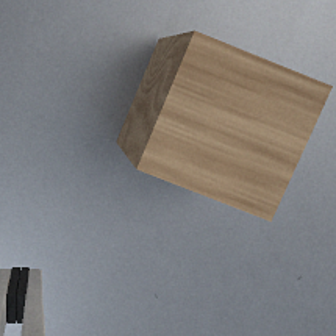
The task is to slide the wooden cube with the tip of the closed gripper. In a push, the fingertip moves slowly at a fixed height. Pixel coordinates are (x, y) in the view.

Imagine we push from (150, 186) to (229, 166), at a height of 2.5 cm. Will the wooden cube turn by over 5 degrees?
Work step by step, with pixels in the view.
In the view, it goes mostly right.
The center of mass is at (207, 118). Projected to the push's height, it's at (203, 116).
The push's line passes below the center of mass.
Pushing right, below the center of mass, turns it counterclockwise.
Answer: Yes.
